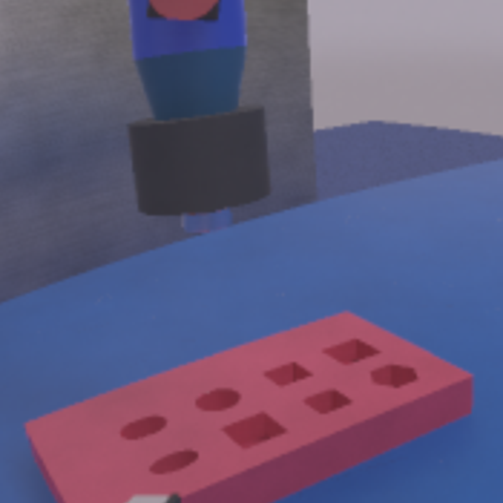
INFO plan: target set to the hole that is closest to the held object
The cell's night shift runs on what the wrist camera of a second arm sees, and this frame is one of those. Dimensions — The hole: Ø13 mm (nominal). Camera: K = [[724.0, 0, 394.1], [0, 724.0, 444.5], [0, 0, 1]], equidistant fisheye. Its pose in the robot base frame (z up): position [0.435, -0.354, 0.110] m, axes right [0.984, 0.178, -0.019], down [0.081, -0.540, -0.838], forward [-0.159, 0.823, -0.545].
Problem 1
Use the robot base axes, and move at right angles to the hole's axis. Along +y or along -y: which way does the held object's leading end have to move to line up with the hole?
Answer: -y
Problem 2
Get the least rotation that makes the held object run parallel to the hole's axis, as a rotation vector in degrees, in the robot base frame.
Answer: [2, 1, 0]
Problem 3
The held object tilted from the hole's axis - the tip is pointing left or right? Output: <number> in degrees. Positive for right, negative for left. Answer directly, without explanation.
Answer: 0.1
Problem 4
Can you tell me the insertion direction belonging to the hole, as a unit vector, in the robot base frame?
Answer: [0.00, 0.00, -1.00]
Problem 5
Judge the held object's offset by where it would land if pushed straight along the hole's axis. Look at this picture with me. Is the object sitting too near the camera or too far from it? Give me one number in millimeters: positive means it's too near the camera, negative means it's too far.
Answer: -4 mm
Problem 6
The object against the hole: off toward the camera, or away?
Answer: away
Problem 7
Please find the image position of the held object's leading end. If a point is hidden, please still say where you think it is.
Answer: [207, 227]
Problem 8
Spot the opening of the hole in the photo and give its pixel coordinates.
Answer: [218, 399]
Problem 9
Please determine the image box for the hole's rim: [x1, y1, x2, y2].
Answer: [195, 388, 240, 410]
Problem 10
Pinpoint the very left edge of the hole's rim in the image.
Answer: [195, 403]
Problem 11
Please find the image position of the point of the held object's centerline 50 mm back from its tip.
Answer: [188, 36]
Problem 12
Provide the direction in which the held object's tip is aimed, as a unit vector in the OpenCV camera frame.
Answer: [0.03, 0.86, 0.52]
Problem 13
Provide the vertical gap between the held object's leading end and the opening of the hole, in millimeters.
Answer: 49 mm
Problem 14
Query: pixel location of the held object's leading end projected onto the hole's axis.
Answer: [194, 232]
